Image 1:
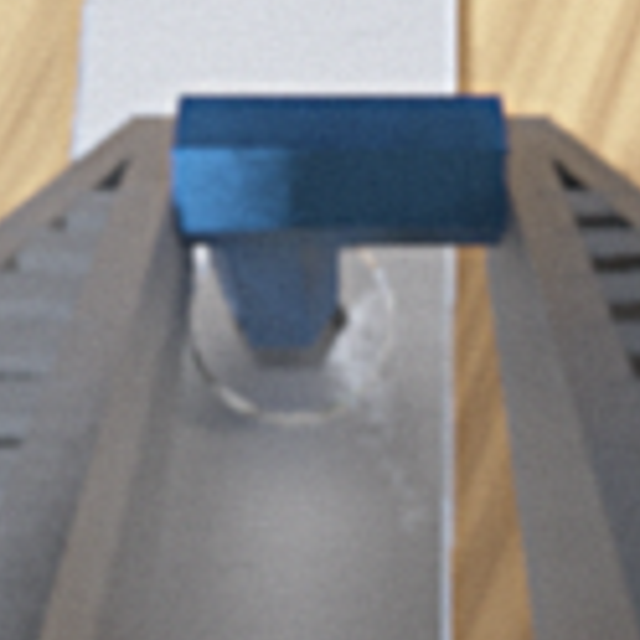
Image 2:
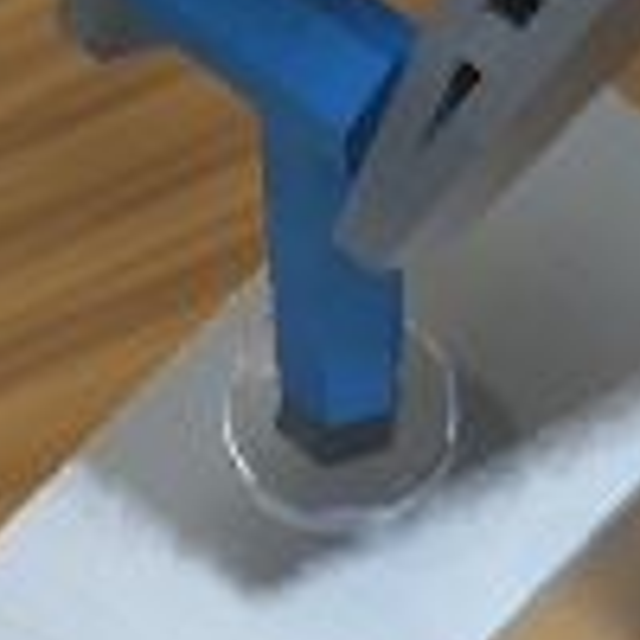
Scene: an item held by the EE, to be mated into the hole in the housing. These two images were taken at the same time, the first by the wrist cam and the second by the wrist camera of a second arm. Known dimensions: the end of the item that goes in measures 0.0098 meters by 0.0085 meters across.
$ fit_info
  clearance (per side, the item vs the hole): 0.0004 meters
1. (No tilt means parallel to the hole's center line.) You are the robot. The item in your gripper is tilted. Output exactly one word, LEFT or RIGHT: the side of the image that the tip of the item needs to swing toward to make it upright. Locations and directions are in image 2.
RIGHT
